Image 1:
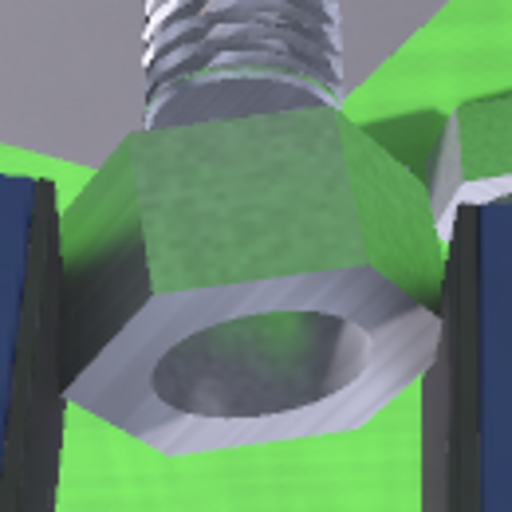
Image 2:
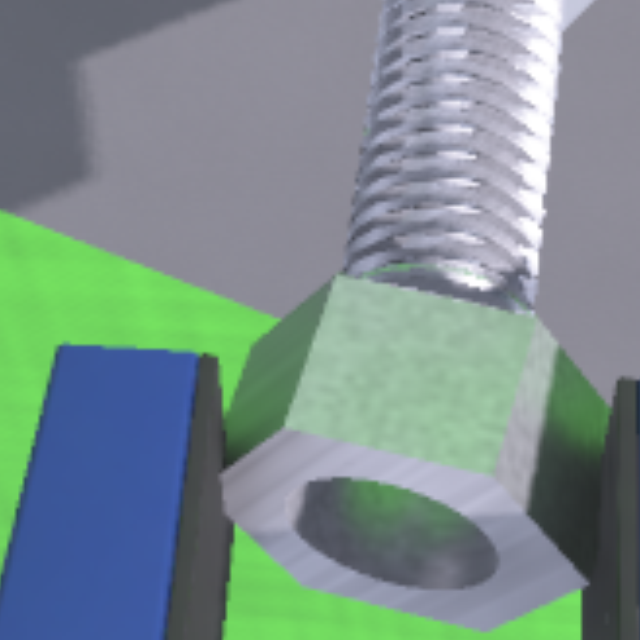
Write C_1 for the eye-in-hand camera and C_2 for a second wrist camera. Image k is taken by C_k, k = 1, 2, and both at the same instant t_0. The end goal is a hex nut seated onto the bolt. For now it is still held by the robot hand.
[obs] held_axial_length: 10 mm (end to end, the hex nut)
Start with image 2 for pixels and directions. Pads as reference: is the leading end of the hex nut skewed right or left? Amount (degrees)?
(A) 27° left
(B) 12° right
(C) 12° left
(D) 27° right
B
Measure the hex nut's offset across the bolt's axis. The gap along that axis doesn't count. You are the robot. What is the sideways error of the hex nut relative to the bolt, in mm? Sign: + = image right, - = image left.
+1 mm
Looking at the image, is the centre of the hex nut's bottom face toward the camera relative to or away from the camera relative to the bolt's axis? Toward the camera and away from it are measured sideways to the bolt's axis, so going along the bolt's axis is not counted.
Toward
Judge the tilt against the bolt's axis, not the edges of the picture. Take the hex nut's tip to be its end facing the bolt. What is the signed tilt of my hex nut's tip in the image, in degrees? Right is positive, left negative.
8°
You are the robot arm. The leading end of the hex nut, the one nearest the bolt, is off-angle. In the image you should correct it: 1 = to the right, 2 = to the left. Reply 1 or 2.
2
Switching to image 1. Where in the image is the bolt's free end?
[244, 130]
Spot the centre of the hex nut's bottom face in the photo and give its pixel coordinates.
[232, 208]
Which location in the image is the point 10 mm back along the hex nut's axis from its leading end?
[261, 363]
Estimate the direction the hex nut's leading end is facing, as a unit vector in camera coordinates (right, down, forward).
[-0.12, -0.81, 0.57]
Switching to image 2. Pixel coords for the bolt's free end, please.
[432, 327]
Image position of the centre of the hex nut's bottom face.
[437, 382]
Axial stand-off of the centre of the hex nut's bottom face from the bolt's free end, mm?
4 mm
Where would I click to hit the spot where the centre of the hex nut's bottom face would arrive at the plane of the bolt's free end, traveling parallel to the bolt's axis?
[445, 317]
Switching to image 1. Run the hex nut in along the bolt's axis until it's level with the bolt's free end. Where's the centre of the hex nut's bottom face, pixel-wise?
[231, 142]
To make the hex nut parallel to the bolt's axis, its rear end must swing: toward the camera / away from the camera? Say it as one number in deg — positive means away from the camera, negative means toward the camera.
0
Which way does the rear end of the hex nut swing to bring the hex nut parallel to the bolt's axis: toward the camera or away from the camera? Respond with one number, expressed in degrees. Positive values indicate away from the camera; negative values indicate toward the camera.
0
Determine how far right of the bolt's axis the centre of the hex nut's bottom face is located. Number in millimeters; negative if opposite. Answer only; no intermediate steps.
-1
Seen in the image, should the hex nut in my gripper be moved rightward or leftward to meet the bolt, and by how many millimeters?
Rightward, 1 mm
